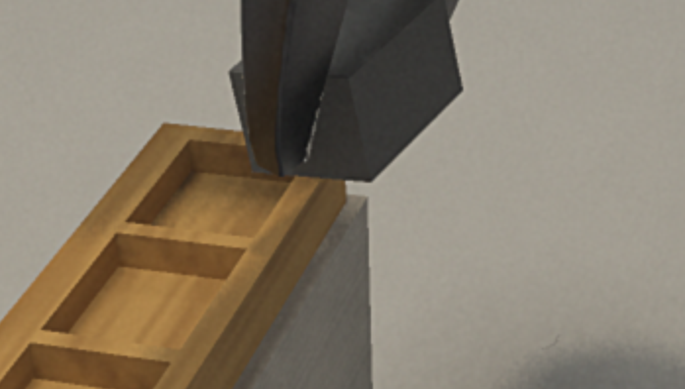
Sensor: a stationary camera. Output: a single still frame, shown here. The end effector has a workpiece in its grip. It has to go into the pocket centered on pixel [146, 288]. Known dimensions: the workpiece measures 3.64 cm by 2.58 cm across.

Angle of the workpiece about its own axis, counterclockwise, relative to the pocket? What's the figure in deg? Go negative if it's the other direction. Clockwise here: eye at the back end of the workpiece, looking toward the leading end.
-14

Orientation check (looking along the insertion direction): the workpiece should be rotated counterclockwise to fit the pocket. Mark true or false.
True

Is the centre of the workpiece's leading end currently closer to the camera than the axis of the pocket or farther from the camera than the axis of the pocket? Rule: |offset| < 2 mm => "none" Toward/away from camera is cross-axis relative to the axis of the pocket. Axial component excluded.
Farther

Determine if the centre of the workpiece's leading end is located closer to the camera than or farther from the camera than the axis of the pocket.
Farther

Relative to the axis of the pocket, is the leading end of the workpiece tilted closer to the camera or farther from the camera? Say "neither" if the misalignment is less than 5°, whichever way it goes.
neither

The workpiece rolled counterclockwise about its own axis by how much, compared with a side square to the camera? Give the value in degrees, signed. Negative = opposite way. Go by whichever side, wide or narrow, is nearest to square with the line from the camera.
-35
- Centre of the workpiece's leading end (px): [359, 132]
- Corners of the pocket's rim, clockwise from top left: [116, 232], [247, 248], [179, 349], [39, 329]
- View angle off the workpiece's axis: 65°
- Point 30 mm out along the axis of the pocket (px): [137, 142]
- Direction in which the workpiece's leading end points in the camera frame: [0.21, 0.92, 0.34]
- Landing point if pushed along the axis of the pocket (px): [362, 236]
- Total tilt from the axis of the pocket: 10°
